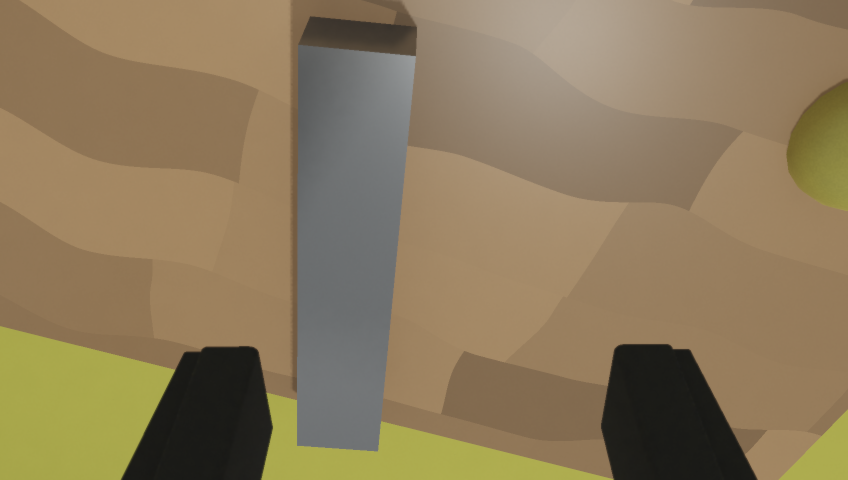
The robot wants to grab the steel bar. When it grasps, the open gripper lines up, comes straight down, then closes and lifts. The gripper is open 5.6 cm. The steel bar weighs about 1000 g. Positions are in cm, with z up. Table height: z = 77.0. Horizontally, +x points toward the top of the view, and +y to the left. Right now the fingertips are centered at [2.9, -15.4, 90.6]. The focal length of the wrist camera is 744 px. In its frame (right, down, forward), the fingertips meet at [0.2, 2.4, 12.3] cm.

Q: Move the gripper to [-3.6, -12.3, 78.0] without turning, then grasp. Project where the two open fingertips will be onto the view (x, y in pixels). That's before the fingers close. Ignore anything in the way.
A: [266, 261] and [423, 260]

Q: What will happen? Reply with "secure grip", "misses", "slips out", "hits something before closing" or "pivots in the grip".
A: secure grip
